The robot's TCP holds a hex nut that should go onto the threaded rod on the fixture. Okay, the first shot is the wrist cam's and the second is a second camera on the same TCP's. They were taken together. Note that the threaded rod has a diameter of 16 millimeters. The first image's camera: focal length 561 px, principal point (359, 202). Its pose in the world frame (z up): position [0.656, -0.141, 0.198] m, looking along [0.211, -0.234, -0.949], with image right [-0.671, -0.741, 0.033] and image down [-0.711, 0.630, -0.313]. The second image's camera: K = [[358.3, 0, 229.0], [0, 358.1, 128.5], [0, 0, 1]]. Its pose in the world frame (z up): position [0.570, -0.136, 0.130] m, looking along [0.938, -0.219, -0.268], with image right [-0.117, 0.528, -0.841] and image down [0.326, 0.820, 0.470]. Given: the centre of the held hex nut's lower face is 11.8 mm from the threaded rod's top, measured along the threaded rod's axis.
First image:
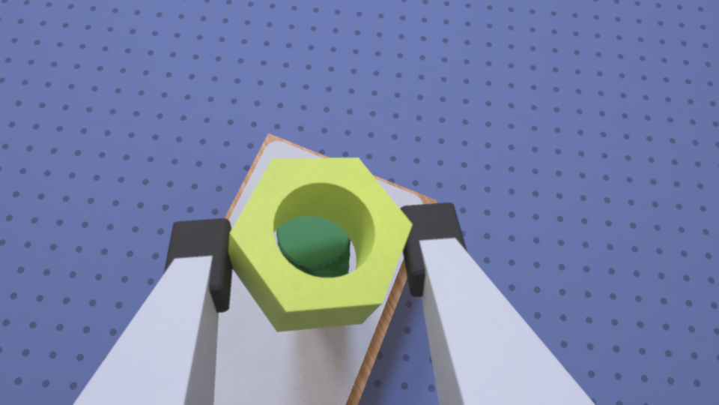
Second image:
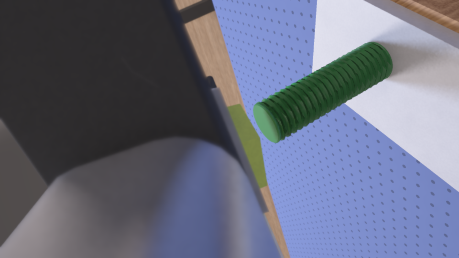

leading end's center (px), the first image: (311, 257)
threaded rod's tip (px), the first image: (313, 229)
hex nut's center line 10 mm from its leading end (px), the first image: (321, 236)
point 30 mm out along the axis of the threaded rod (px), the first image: (304, 177)
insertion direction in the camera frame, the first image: [-0.03, 0.31, 0.95]
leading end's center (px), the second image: (248, 148)
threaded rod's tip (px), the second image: (265, 124)
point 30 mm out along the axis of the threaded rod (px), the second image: (188, 167)
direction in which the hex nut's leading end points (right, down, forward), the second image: [0.94, -0.25, 0.24]
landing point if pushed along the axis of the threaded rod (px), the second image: (278, 130)
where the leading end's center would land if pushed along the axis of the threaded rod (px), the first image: (314, 270)
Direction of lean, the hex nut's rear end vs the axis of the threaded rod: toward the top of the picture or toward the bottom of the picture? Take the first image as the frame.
up
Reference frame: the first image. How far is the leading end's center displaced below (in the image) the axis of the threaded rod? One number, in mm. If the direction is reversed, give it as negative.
9
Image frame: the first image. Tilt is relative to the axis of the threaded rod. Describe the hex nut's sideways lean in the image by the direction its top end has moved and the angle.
Right, 11°
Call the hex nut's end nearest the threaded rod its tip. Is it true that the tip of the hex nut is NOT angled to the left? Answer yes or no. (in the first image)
no
